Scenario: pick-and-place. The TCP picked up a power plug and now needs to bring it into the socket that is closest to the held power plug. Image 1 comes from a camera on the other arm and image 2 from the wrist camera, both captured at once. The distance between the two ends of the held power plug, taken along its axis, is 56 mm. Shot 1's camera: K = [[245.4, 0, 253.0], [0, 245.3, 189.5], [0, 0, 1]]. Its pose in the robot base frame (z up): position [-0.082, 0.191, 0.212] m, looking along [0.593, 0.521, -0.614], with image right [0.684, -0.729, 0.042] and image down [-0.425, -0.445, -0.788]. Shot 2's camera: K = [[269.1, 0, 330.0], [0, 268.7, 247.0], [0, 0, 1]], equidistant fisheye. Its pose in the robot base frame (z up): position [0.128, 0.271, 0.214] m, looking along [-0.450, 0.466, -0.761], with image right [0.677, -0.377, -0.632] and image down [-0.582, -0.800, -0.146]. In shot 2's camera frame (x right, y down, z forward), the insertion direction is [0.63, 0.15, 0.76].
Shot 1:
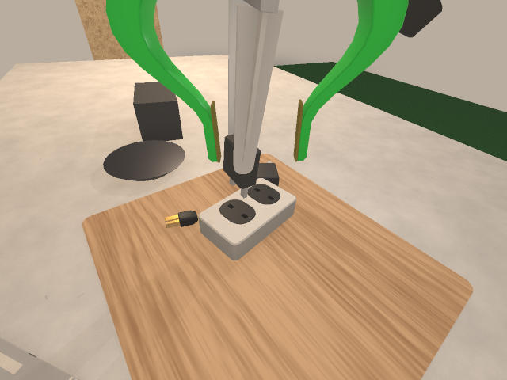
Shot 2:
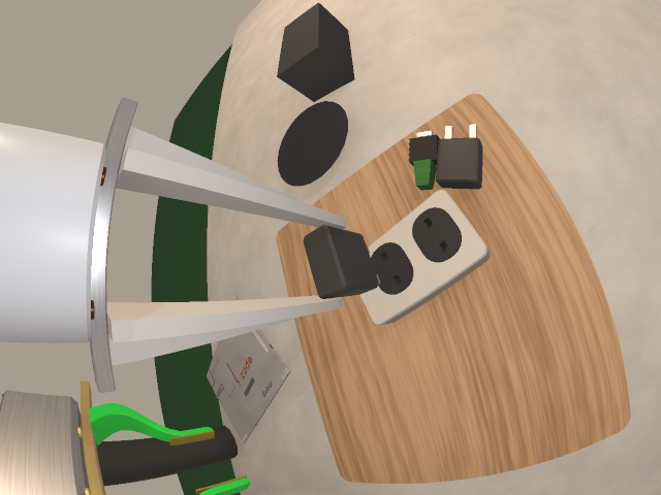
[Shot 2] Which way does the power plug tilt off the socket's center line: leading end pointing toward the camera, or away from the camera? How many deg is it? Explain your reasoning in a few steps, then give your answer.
If it were straight, the power plug would be seen about 31° from end-on
It's seen about 27° from end-on
Its rear end leans 31 - 27 = 4° toward the camera, so its leading end points away from the camera
So: away, 4°
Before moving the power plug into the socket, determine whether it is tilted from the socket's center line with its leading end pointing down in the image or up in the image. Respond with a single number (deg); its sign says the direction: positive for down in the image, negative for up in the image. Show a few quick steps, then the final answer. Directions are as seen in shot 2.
Leading end at x=371, y=264
50 mm back along its center line: x=328, y=262
If it were straight, that would be at x=324, y=256
The difference has a component of 5.2 px down in the image
At about 1.87 px/mm, that's 5.2 / 1.87 = 2.8 mm
Its rear end leans asin(2.8 / 50) = 3° that way, so its leading end points up in the image
So: -3
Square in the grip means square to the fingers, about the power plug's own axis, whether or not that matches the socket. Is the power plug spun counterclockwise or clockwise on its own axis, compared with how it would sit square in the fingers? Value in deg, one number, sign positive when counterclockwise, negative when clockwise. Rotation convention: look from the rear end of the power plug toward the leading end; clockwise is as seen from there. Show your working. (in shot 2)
Across its leading end, its midline runs from x=365, y=246 to x=378, y=284
Square in the fingers, that would run from x=372, y=244 to x=370, y=285
So it's rolled about 25° counterclockwise
So: 25
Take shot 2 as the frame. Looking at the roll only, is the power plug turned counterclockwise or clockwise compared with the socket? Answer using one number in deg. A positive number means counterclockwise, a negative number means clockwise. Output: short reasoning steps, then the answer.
Across its leading end, its midline runs from x=365, y=246 to x=378, y=284
Matched to the socket, that would run from x=362, y=248 to x=381, y=282
So it's rolled about 12° clockwise
So: -12
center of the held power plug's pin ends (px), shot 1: x=237, y=190
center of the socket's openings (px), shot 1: x=237, y=211
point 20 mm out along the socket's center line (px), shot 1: x=237, y=197
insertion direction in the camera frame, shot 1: [-0.04, 0.79, 0.61]
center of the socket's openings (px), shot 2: x=390, y=268
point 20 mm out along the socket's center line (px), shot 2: x=378, y=266
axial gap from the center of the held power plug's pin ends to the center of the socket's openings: 29.7 mm
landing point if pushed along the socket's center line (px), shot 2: x=391, y=268
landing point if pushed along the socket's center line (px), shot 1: x=237, y=211
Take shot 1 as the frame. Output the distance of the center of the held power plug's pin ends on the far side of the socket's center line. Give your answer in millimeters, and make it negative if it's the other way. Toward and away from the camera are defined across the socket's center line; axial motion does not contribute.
0.1
